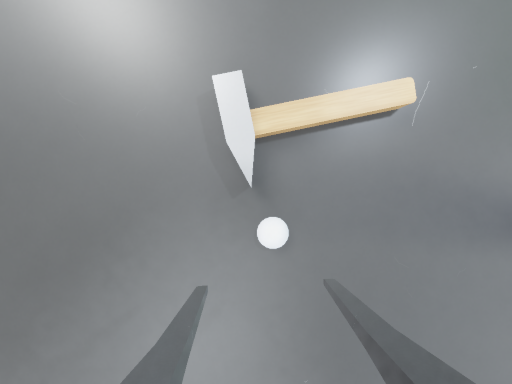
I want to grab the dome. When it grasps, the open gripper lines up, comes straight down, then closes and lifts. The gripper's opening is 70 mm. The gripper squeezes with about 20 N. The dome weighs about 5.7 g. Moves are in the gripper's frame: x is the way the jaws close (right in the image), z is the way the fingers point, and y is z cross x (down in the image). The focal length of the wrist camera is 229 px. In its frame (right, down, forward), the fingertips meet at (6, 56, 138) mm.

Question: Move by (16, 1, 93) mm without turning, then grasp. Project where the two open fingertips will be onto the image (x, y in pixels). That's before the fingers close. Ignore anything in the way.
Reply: (238, 241) and (307, 238)

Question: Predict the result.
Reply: It slips out of the fingers as they lift.

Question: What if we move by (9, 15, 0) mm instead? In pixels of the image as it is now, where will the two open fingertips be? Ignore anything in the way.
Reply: (224, 311) and (338, 304)

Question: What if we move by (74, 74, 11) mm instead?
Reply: (325, 377) and (423, 369)
